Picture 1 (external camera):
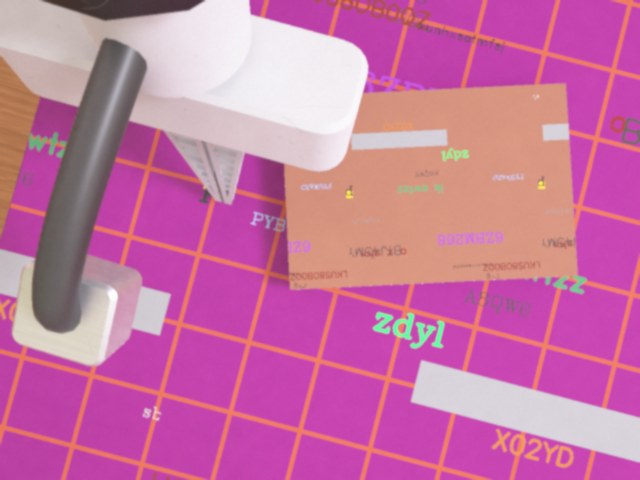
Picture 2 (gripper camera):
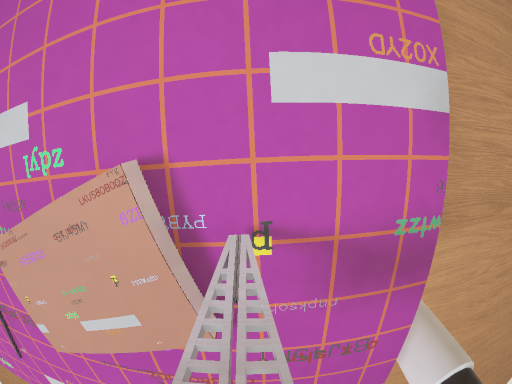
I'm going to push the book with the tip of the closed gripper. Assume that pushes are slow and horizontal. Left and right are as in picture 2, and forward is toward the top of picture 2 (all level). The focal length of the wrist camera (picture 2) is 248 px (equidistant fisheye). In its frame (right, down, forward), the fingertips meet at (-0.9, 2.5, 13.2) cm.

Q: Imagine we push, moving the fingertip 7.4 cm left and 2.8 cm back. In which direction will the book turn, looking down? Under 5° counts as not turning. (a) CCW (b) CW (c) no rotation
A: c
